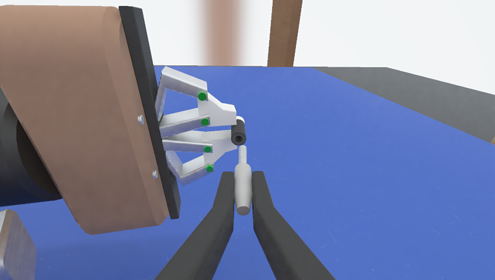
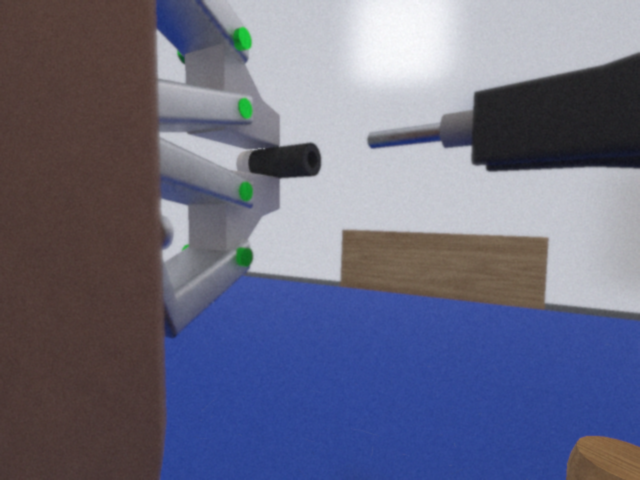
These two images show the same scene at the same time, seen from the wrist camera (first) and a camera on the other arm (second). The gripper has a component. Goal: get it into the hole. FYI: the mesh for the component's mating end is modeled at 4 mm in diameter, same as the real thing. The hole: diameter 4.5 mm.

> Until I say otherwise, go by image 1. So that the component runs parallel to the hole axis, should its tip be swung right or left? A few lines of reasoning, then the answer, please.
Tip at (242, 147)
30 mm back along its center line: (243, 188)
If it were straight, that would be at (245, 187)
The difference has a component of 2.8 px left
At about 2.58 px/mm, that's 2.8 / 2.58 = 1.1 mm
Its tail end leans asin(1.1 / 30) = 2° that way, so its tip points right
Final answer: left

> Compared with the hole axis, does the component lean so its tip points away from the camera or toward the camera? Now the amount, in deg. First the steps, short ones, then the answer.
If it were straight, the component would be seen about 31° from end-on
It's seen about 31° from end-on
Its tail end leans 31 - 31 = 0°
Final answer: 0 deg

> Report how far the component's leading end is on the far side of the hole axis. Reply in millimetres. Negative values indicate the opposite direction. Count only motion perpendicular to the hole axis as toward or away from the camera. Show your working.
Image 1: tip at (242, 147), hole at (238, 139)
Image 2: tip at (369, 140), hole at (312, 159)
Let g be the gap along the axis, d the offset away from image 1's camera, and s the offset to the right in image 1
s ≈ 1.9 mm
In image 1 it looks 4.6 mm out along the axis: 0.48 g + 0.88 d - 0.01 s = 4.6
In image 2 it looks 14.1 mm out along the axis: 0.82 g - 0.08 d + 0.57 s = 14.1
Solving: g = 15.6 mm, d = -3.2 mm
Final answer: -3.2

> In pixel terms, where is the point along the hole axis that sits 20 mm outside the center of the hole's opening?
(239, 158)

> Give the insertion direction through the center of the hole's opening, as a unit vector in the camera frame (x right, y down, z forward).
[-0.06, -0.48, 0.87]

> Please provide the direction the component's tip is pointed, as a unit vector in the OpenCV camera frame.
[-0.02, -0.49, 0.87]

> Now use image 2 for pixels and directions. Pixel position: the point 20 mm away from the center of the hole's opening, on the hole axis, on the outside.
(382, 152)

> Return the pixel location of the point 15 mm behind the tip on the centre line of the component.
(431, 133)

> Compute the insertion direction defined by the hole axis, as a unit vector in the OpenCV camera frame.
[-0.83, -0.05, 0.56]

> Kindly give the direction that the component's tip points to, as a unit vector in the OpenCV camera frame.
[-0.80, -0.05, 0.59]

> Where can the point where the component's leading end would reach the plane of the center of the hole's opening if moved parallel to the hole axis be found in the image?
(316, 147)

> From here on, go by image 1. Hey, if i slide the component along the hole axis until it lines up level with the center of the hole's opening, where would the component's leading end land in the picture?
(241, 133)
